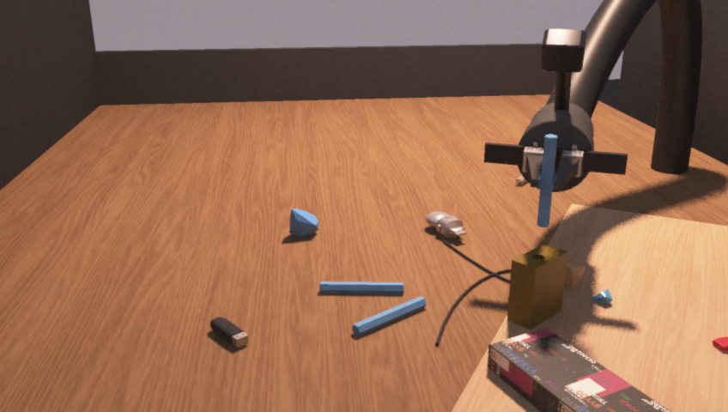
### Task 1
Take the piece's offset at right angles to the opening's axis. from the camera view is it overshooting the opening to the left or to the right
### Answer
to the right
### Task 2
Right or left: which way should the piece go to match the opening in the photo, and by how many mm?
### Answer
Left, 1 mm
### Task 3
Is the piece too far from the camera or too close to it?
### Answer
Too far from the camera, by 6 mm.
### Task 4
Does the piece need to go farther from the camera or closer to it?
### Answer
Closer to the camera, by 6 mm.
